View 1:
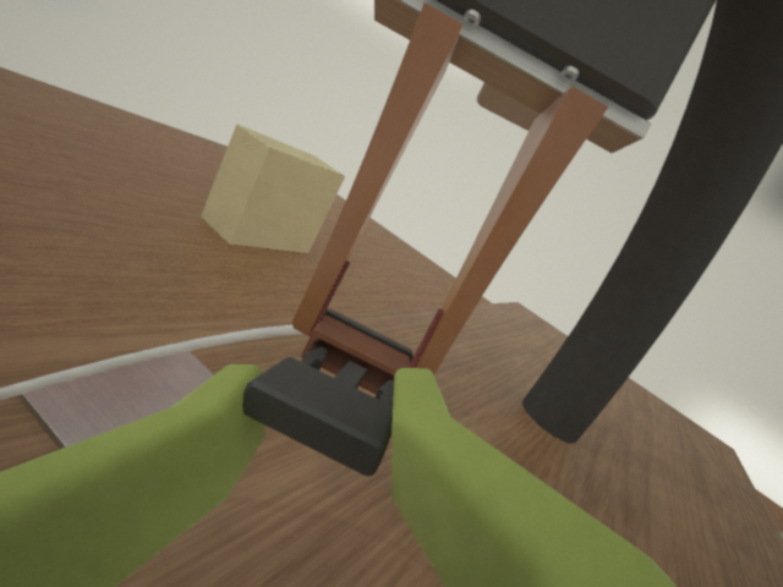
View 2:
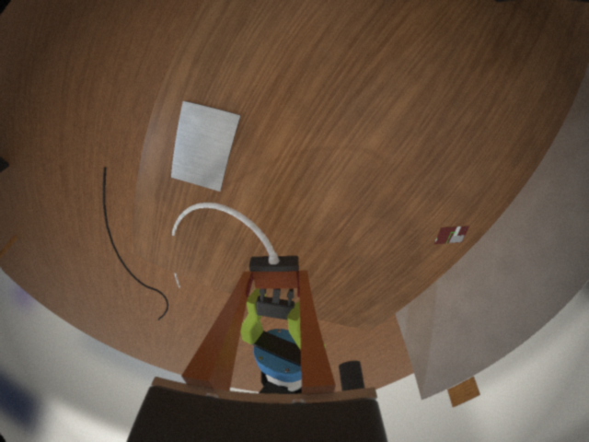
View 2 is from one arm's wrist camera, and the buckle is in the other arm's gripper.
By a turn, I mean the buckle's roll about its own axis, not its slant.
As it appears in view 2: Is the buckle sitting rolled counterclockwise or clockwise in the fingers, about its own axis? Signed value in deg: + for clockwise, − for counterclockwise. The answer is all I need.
-22

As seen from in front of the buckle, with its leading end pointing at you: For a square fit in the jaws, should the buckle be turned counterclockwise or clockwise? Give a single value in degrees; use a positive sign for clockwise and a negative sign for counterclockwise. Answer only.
22

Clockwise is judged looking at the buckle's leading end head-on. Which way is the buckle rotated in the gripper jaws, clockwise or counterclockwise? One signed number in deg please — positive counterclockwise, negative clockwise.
22

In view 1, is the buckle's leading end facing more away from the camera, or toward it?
away
